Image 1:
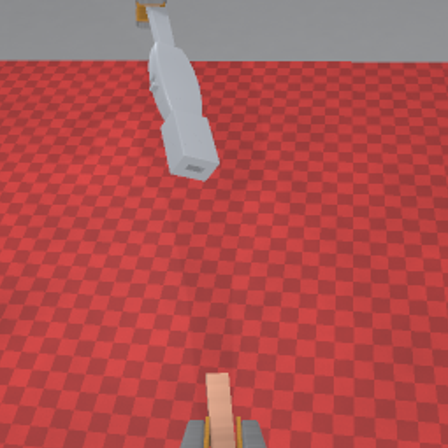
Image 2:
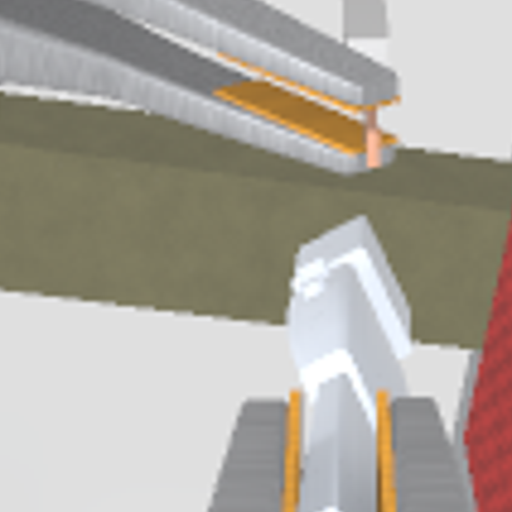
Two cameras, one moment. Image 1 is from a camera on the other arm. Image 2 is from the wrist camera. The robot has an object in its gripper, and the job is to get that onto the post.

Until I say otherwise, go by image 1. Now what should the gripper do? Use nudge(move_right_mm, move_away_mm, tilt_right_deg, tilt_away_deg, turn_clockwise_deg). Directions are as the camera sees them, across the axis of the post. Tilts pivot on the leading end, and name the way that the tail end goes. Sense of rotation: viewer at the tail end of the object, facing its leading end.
nudge(1.4, 3.8, 7, 2, 26)
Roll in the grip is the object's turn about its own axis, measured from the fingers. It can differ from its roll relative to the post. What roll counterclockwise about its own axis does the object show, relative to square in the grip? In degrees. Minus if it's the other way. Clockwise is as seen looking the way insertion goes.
+25.7
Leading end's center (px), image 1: (195, 168)
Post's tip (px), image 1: (216, 375)
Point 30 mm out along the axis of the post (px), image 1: (208, 270)
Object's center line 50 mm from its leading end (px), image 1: (169, 63)
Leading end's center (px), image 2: (354, 279)
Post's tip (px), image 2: (372, 149)
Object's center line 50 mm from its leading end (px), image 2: (347, 390)
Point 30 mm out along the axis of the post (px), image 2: (377, 208)
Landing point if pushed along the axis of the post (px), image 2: (349, 138)
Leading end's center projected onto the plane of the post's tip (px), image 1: (210, 368)
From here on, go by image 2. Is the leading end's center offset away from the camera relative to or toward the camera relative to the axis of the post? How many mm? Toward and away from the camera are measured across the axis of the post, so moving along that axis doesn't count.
Toward, 2.0 mm
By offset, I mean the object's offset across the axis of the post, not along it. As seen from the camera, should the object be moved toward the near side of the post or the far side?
far
